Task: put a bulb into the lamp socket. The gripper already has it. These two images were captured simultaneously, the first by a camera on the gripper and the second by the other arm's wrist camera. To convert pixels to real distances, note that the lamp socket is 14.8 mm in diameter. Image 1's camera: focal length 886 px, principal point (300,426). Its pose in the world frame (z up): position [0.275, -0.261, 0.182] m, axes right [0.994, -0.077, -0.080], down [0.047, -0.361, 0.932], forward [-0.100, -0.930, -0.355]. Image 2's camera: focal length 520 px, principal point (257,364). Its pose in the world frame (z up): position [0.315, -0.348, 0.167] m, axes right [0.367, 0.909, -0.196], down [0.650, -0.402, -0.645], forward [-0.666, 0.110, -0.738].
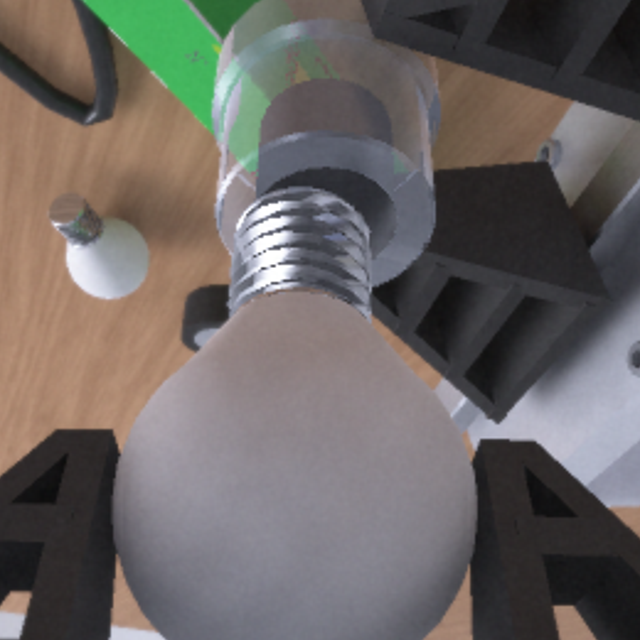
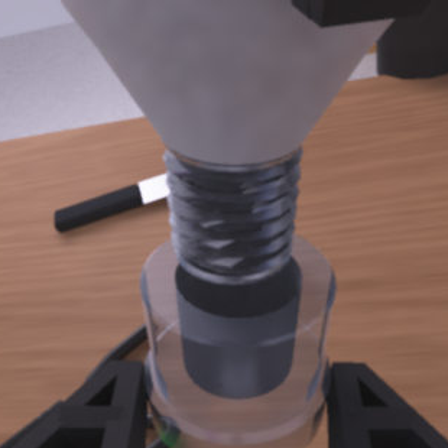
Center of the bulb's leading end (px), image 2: (233,249)
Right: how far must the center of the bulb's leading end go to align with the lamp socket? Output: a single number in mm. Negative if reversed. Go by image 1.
2.4
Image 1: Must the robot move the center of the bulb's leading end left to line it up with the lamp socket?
No
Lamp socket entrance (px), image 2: (238,274)
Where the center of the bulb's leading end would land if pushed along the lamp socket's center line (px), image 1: (302,223)
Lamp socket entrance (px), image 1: (325,223)
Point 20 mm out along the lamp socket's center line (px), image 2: (240,92)
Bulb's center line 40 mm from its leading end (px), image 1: (292,604)
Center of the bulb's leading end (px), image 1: (301,235)
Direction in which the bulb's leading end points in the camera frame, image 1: [0.02, -0.83, 0.55]
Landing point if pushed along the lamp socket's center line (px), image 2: (233,262)
